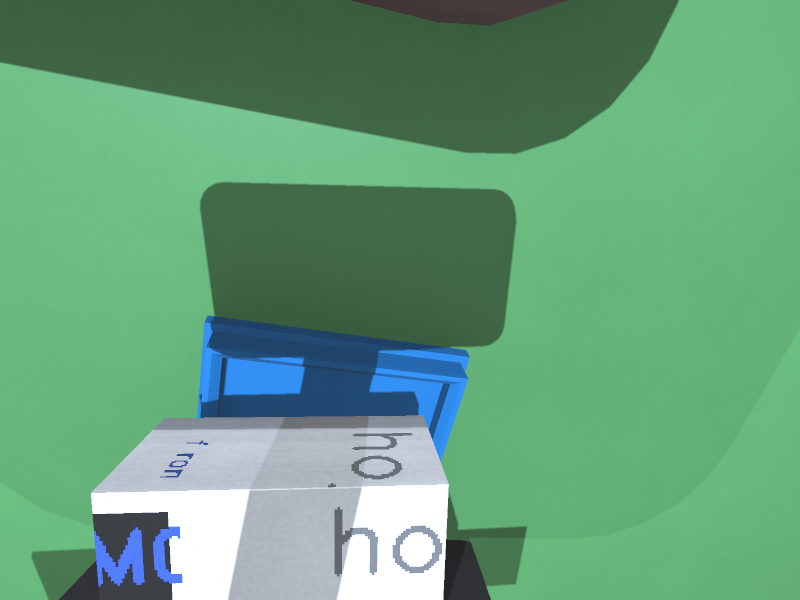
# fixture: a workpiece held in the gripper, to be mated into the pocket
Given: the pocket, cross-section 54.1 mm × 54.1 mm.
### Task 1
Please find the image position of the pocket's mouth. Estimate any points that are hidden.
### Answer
(323,465)

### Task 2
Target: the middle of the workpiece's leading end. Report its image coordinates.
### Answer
(298,532)

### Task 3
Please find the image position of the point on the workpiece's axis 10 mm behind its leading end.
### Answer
(292,565)

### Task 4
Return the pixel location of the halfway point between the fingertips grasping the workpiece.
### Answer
(299,548)

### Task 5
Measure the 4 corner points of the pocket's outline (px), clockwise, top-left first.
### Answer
(220,362), (452,388), (402,544), (203,537)

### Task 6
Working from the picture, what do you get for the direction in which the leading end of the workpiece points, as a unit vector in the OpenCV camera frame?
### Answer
[-0.09, -0.16, 0.98]

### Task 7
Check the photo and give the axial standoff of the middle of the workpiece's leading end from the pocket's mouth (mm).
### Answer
20.8

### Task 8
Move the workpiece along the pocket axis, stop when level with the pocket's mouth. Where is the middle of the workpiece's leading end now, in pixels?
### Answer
(301,462)

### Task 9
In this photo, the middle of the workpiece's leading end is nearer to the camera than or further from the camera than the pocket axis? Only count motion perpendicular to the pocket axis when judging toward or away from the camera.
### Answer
Nearer

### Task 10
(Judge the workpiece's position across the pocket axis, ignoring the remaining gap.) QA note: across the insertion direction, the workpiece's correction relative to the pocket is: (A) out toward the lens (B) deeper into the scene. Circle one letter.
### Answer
B

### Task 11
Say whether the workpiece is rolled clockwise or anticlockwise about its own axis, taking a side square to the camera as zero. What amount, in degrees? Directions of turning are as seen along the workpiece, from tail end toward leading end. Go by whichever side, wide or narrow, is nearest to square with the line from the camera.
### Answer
10° anticlockwise

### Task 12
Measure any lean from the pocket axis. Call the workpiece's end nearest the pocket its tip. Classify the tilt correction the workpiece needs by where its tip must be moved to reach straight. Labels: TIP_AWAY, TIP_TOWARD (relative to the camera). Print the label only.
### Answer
TIP_TOWARD

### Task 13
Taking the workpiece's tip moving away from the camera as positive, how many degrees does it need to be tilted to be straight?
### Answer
-15°

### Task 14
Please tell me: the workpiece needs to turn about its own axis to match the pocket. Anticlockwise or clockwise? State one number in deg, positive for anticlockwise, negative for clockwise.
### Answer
-10

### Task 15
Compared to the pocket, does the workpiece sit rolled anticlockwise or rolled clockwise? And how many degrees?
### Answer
10° anticlockwise

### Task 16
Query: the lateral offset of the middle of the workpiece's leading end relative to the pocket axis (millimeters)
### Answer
5.6
